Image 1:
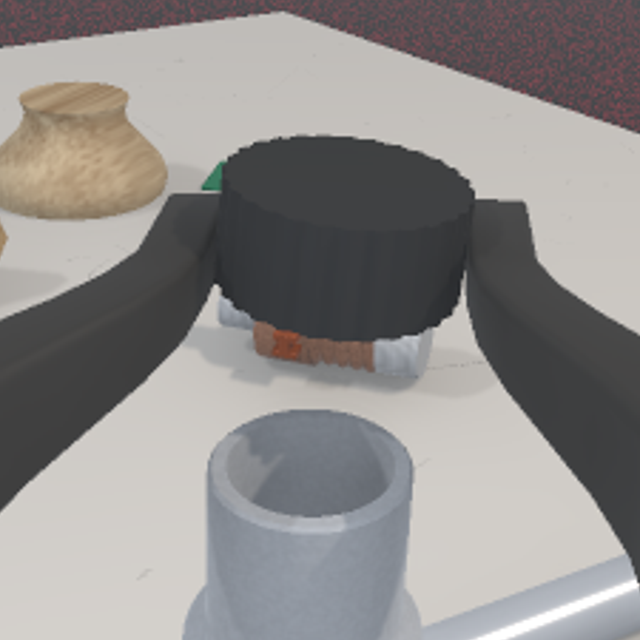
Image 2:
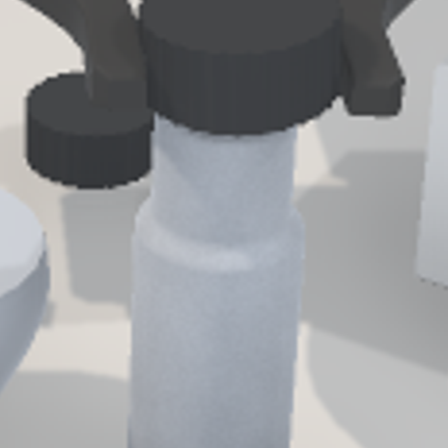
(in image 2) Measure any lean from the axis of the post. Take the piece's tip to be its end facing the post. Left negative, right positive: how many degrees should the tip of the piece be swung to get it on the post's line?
-3.4°
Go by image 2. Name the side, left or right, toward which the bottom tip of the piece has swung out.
right
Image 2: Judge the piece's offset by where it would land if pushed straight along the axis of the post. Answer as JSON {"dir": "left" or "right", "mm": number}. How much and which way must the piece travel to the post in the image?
{"dir": "left", "mm": 1.8}
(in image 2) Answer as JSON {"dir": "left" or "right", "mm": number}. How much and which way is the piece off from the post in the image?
{"dir": "right", "mm": 1.8}
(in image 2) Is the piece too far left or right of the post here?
right
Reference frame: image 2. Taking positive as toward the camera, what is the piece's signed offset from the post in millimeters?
+17.2 mm
